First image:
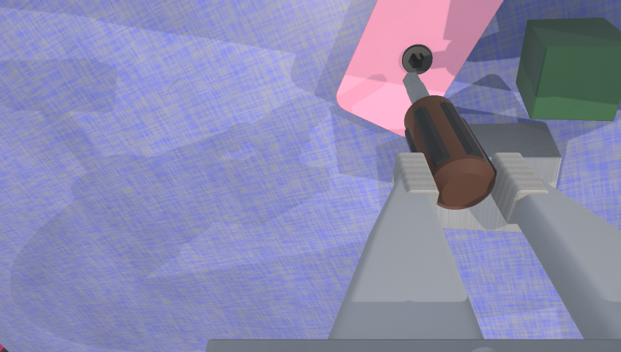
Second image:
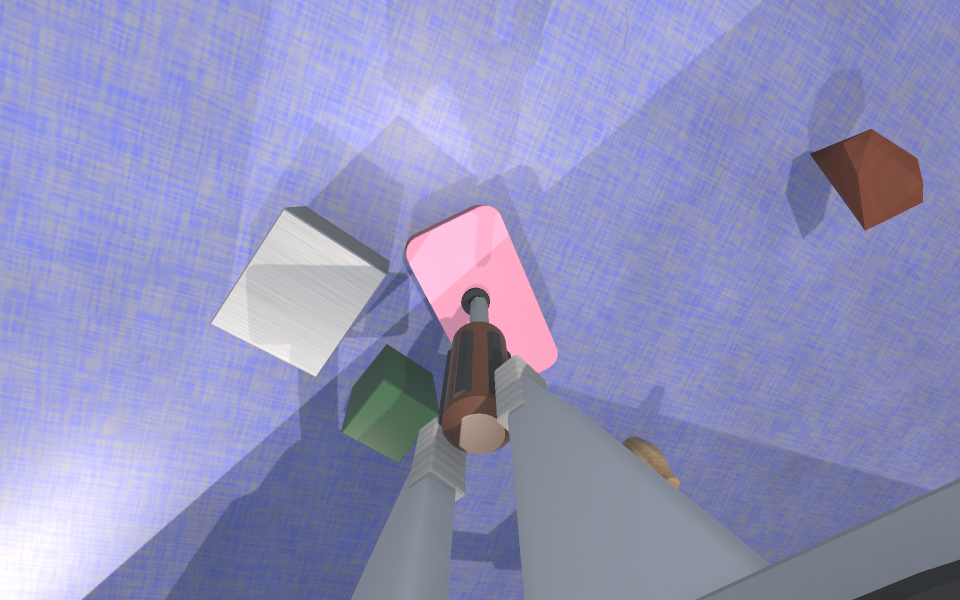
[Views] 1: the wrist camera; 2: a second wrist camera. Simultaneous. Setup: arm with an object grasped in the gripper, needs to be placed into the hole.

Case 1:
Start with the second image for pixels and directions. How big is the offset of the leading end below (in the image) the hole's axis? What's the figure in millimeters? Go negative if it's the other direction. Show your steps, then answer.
Leading end at (479, 303), hole at (476, 302)
Gap along the axis ≈ 14.7 mm
Pushed straight in, it lands at (473, 295)
Its miss has a component of 7.2 px toward the top of the picture
Scale that way ≈ 1.98 px/mm
Offset = 7.2 / 1.98 = 3.6 mm
So: -3.6

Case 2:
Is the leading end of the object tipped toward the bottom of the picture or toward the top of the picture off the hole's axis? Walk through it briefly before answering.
Leading end at (479, 303)
50 mm back along its center line: (478, 367)
If it were straight, that would be at (510, 344)
The difference has a component of 22.0 px toward the bottom of the picture
At about 2.86 px/mm, that's 22.0 / 2.86 = 7.7 mm
Its rear end leans asin(7.7 / 50) = 9° that way, so its leading end points toward the top of the picture
So: up

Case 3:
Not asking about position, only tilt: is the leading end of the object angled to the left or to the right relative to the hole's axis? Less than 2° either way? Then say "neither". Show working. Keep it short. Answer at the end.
Leading end at (479, 303)
50 mm back along its center line: (478, 367)
If it were straight, that would be at (510, 344)
The difference has a component of 29.9 px to the left
At about 3.01 px/mm, that's 29.9 / 3.01 = 9.9 mm
Its rear end leans asin(9.9 / 50) = 11° that way, so its leading end points to the right
So: right

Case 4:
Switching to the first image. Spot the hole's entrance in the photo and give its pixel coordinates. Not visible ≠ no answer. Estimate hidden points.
(417, 60)

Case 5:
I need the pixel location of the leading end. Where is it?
(410, 79)

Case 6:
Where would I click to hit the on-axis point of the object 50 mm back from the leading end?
(439, 137)

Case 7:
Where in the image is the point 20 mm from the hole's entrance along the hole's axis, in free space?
(415, 76)

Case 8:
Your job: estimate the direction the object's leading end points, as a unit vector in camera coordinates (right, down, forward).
[0.00, -0.59, 0.81]

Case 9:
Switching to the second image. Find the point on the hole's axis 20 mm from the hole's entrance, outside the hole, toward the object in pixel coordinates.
(484, 314)

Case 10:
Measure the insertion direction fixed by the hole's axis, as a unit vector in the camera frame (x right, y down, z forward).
[-0.20, -0.25, 0.95]

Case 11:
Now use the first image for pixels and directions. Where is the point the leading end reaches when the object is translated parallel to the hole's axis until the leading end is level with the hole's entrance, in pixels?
(412, 67)

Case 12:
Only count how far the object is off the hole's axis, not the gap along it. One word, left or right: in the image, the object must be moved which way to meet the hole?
right

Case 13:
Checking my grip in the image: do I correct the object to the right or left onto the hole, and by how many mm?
Right, 1.6 mm
